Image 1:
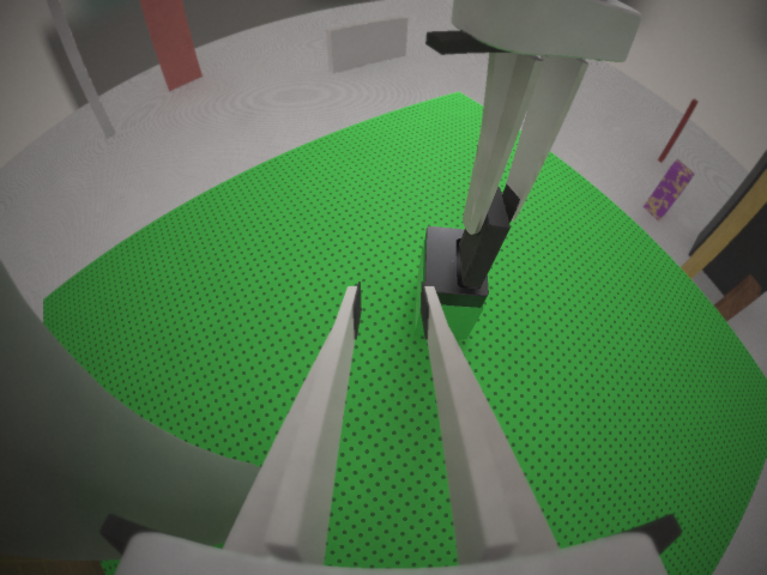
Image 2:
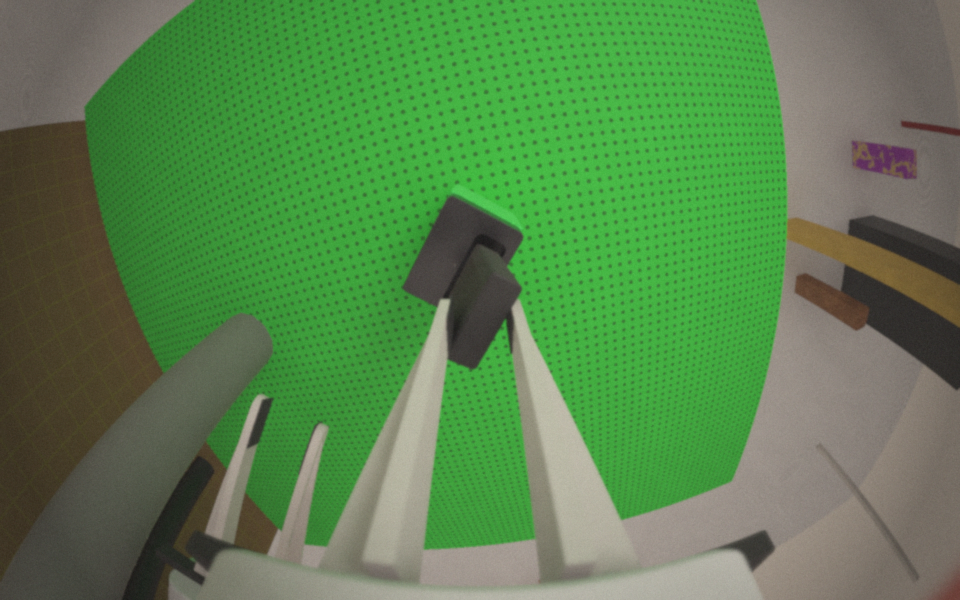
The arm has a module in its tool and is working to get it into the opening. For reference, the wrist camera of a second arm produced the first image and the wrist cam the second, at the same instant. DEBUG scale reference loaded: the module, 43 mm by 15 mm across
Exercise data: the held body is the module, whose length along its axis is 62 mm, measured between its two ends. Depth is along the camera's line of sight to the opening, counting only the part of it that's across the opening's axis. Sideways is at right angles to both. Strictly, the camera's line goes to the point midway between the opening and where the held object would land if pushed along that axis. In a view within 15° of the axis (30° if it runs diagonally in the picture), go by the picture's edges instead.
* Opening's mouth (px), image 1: [468, 262]
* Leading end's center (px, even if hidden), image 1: [469, 264]
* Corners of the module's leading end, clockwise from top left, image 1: [459, 244], [475, 246], [480, 287], [463, 285]
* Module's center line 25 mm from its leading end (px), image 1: [479, 242]
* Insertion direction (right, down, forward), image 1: [-0.03, 0.52, 0.85]
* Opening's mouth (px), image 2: [473, 274]
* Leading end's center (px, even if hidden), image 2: [471, 281]
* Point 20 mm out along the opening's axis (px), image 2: [473, 286]
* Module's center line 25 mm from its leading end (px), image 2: [475, 295]
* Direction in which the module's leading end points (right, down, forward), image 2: [-0.11, -0.34, 0.94]
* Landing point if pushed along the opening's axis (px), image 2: [471, 280]
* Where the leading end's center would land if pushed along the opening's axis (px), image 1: [469, 266]
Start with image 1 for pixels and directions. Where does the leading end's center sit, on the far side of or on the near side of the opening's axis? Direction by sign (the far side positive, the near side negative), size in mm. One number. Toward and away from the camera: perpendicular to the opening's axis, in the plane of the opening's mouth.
-3.4
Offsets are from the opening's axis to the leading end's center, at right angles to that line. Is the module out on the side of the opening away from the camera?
No
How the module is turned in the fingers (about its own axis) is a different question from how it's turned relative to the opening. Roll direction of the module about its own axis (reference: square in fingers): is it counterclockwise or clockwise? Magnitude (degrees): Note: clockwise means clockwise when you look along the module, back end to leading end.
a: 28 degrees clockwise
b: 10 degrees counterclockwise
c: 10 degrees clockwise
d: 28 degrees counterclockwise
a
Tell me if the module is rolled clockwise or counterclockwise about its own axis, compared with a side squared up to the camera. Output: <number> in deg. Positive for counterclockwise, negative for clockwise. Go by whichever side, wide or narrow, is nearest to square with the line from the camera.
+22
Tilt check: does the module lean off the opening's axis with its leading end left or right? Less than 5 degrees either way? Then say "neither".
neither
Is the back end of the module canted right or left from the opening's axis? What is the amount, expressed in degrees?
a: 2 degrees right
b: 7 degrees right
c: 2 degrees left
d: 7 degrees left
a
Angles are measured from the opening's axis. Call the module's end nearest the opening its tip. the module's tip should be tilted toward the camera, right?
no
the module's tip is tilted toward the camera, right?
yes
